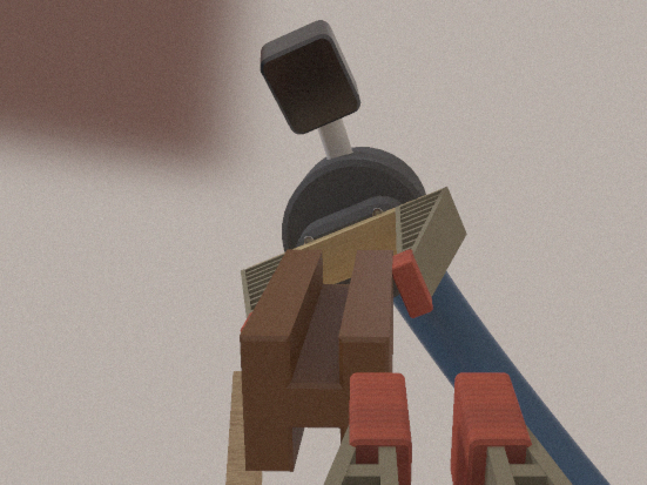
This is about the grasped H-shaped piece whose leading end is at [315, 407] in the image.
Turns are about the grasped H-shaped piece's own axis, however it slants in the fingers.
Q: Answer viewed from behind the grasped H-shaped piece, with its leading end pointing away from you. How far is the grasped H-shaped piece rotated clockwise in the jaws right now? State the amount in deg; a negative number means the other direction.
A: -23
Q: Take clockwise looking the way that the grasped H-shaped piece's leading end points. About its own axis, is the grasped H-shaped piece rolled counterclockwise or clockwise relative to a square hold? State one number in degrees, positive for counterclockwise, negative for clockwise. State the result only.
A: 23
